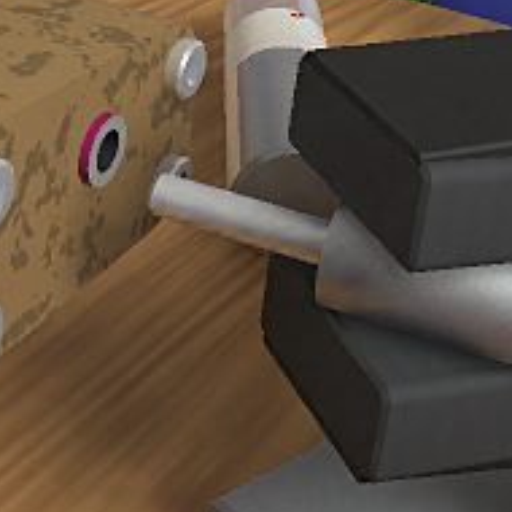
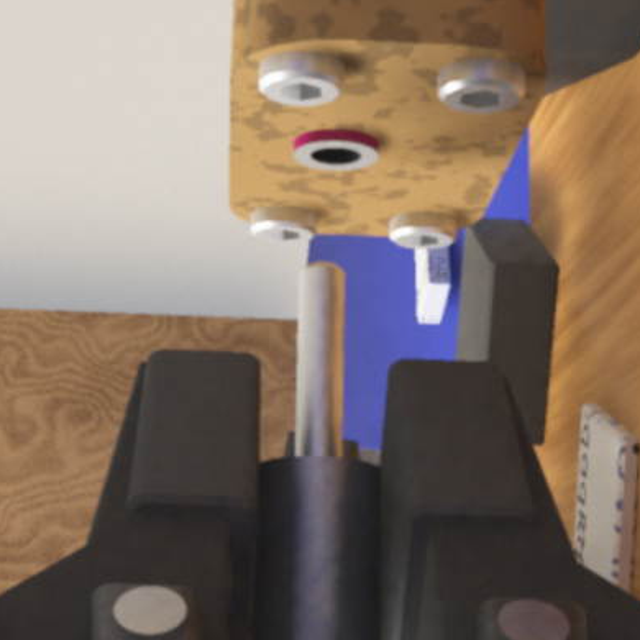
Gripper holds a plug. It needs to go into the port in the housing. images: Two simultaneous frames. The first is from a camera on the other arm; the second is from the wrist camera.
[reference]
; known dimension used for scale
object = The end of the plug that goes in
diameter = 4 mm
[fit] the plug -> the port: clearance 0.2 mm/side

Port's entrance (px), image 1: [107, 151]
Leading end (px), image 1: [153, 192]
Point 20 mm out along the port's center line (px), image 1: [294, 209]
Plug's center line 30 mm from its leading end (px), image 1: [467, 285]
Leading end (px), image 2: [322, 266]
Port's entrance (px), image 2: [335, 155]
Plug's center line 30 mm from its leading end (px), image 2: [315, 612]
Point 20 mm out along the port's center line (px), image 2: [330, 383]
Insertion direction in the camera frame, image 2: [0.03, -0.96, 0.28]
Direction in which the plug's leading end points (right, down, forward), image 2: [0.03, -0.95, 0.31]
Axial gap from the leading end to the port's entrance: 8.3 mm
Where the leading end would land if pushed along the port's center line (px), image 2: [324, 178]
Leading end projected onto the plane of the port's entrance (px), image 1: [76, 167]

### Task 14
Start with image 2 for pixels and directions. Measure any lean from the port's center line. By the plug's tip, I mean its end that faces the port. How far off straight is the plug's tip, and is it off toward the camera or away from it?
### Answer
2°, away from the camera

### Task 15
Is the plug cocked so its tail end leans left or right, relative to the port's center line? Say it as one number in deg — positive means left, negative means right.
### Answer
0

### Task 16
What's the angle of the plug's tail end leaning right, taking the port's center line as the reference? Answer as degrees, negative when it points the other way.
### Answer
0

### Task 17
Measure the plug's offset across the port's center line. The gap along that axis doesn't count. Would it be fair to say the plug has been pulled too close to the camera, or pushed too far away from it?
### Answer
pushed

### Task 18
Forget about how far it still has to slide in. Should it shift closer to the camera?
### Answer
Yes

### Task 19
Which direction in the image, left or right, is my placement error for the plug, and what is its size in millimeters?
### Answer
Left, 0.9 mm

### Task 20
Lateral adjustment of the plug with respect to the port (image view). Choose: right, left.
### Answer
Right

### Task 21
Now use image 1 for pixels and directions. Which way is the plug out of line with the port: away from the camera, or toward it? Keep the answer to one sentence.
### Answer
It is out of line toward the camera.

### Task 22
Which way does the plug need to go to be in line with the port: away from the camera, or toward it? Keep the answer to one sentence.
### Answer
It needs to go away from the camera.
